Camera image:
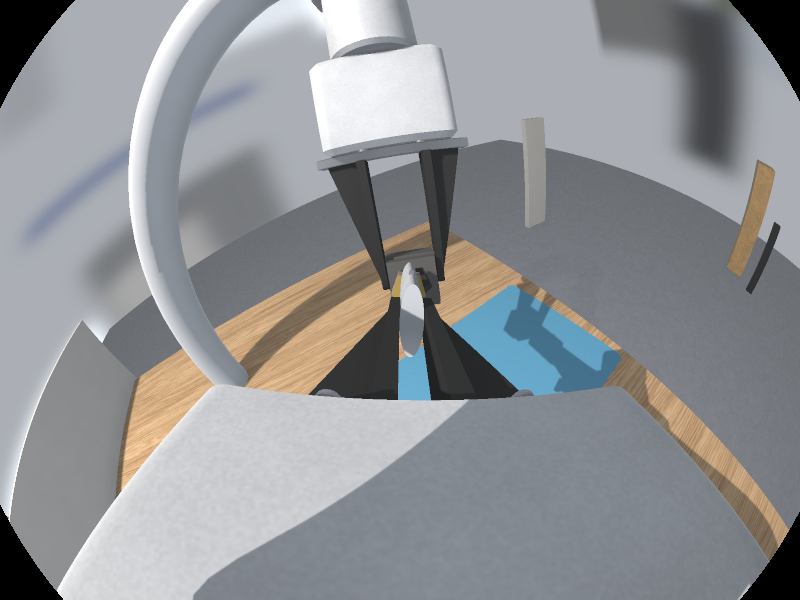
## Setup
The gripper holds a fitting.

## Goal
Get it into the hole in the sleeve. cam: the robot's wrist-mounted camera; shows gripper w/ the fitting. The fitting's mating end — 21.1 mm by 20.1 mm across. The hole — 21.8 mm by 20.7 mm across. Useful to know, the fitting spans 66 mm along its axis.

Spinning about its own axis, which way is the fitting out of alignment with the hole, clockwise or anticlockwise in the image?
It's out clockwise.
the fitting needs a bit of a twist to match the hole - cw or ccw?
ccw
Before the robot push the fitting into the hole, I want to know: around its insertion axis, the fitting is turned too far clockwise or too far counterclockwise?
Too far clockwise
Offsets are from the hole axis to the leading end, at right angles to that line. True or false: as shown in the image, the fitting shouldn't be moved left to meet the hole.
True
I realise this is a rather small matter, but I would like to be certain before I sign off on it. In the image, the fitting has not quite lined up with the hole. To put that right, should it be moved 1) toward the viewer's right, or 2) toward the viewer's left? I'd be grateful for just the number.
1
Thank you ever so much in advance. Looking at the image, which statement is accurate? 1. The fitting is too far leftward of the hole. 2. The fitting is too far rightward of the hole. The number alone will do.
1
